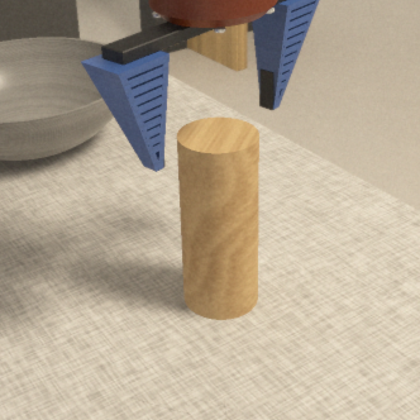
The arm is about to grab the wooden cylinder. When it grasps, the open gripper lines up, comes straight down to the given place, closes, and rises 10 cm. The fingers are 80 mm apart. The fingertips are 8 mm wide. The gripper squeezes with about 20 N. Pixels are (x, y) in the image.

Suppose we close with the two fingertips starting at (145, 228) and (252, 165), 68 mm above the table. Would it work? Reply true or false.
true
